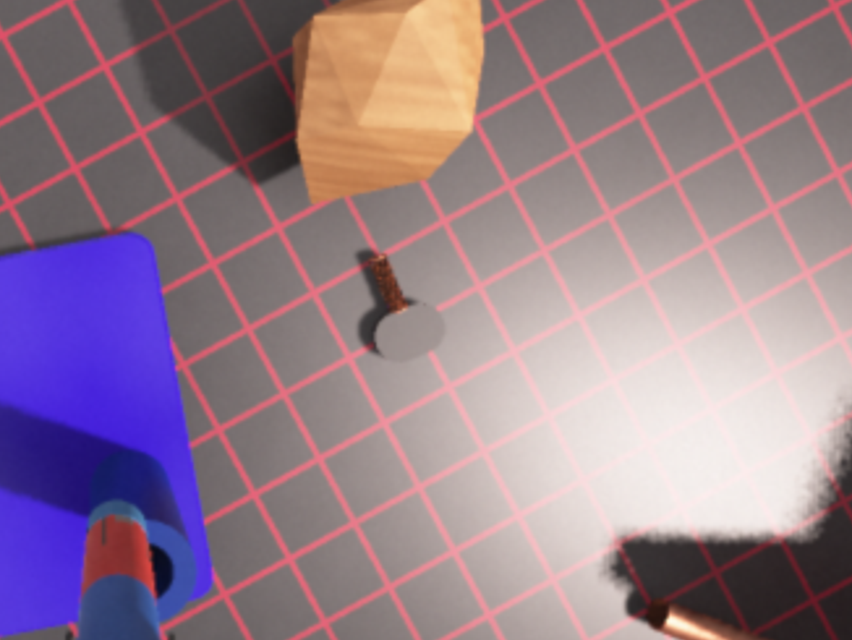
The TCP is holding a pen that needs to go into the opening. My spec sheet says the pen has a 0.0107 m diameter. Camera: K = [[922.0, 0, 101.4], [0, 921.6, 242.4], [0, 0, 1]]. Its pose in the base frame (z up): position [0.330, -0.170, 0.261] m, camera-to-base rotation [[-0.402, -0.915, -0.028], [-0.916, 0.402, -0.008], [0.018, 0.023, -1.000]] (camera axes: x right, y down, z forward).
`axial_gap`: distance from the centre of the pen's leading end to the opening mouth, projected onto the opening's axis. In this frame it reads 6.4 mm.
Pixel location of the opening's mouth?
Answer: (144, 572)

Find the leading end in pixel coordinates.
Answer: (116, 528)

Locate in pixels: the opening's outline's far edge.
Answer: (148, 602)

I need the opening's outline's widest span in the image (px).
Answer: 60

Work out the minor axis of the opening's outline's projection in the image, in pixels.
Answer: 59

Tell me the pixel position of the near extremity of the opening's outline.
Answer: (140, 543)

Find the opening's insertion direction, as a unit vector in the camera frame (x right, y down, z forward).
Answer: [-0.02, -0.02, 1.00]

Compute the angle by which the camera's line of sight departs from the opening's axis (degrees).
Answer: 21

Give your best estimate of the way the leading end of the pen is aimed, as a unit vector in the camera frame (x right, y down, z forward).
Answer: [0.01, 0.02, 1.00]

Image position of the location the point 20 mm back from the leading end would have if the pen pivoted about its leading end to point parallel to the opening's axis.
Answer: (120, 570)

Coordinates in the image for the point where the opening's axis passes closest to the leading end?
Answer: (146, 586)

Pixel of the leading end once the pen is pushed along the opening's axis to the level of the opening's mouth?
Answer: (115, 517)

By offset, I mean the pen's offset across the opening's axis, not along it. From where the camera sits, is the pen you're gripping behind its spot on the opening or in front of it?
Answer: In front

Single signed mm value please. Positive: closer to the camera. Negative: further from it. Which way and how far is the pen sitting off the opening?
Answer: 11.1

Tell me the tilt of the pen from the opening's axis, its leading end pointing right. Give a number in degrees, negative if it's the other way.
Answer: 1

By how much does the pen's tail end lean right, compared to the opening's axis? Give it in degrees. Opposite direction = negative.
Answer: -1

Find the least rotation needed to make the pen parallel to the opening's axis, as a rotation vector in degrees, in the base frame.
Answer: [0, -3, 0]

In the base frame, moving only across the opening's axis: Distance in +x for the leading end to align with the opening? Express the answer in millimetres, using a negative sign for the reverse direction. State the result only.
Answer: -11.8

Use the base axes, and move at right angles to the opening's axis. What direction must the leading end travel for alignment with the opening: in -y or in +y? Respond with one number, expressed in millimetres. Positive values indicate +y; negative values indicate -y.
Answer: -0.7

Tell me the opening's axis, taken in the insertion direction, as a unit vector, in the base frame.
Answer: [0.00, 0.00, -1.00]

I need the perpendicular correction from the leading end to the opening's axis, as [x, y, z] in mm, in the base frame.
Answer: [-11.8, -0.7, 0.0]

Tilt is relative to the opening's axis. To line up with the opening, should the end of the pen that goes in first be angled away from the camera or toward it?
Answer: toward

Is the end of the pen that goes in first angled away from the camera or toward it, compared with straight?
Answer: away
